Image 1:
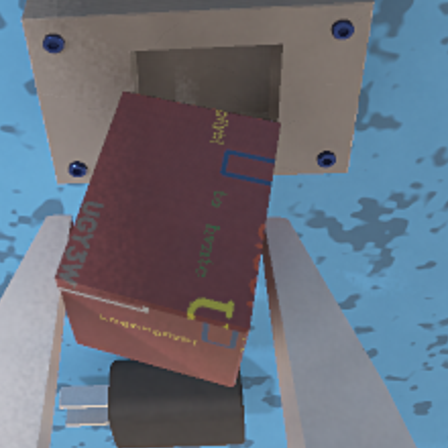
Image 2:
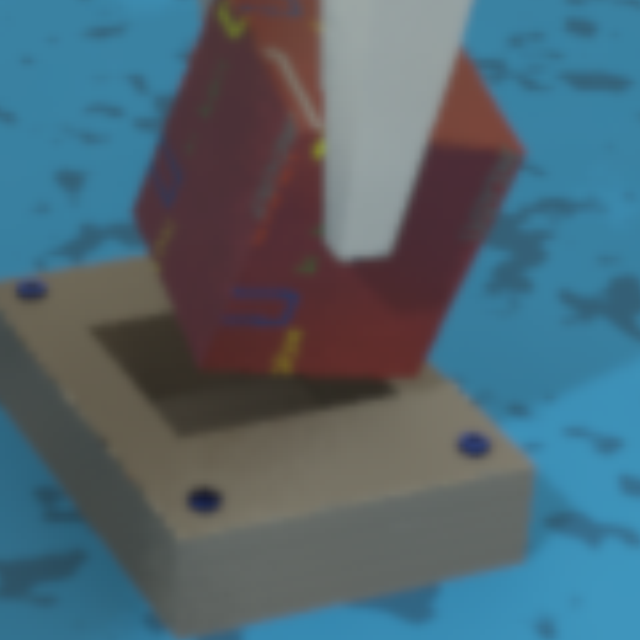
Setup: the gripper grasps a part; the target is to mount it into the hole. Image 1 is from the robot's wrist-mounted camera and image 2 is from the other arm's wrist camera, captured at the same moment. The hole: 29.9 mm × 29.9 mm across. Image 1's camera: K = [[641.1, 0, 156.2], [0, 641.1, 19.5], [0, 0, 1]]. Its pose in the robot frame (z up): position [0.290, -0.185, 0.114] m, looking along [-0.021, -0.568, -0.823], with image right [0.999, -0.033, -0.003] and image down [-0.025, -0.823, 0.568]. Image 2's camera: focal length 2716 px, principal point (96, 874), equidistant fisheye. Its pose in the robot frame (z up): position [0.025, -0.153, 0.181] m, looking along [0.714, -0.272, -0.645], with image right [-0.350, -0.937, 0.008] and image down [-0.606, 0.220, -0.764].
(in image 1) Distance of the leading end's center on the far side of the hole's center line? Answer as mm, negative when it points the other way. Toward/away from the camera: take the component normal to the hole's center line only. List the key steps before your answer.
Image 1: leading end at (198, 148), hole at (207, 104)
Image 2: leading end at (270, 297), hole at (240, 360)
Let g be the gap along the axis, d the offset away from image 1's camera, and s the offset to the right in image 1
s ≈ -2.5 mm
In image 1 it looks 8.3 mm out along the axis: 0.67 g + 0.74 d + 0.01 s = 8.3
In image 2 it looks 3.4 mm across the axis (right is positive): 0.88 d - 0.47 s = 3.4
Solving: g = 9.6 mm, d = 2.5 mm
Answer: +2.5
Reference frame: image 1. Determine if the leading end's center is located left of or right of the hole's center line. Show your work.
Leading end at (198, 148), hole at (207, 104)
Gap along the axis ≈ 9.7 mm
Pushed straight in, it lands at (195, 114)
Its miss has a component of 12.2 px left
Scale that way ≈ 4.79 px/mm
Offset = 12.2 / 4.79 = 2.5 mm
Answer: left
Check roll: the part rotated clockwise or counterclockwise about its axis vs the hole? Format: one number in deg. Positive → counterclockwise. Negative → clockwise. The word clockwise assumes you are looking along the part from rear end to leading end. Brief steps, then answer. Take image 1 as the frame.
Across its leading end, its midline runs from (129, 133) to (269, 163)
Matched to the hole, that would run from (130, 136) to (269, 160)
So it's rolled about 4° clockwise
Answer: -4
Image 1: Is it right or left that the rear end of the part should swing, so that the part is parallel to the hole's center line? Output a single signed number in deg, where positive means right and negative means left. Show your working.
Leading end at (198, 148)
30 mm back along its center line: (160, 298)
If it were straight, that would be at (207, 285)
The difference has a component of 49.2 px left
At about 6.12 px/mm, that's 49.2 / 6.12 = 8.0 mm
Its rear end leans asin(8.0 / 30) = 15° that way, so its leading end points right
Answer: +15
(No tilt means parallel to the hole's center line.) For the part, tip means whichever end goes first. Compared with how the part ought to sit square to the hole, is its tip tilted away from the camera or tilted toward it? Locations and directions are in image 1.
Toward it
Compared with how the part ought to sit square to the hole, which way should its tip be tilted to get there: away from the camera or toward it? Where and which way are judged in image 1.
Away from the camera
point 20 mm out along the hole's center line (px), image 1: (214, 179)
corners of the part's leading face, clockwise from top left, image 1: (126, 91), (278, 121), (261, 198), (132, 169)
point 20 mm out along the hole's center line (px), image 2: (246, 217)
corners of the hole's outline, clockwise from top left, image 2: (85, 327), (296, 288), (401, 395), (179, 439)
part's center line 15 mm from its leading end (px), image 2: (311, 204)
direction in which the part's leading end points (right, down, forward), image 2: [-0.28, 0.61, 0.74]
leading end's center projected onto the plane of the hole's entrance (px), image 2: (267, 365)
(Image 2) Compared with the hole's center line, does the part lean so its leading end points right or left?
left
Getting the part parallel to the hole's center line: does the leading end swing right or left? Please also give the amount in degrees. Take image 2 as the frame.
right, 17 deg
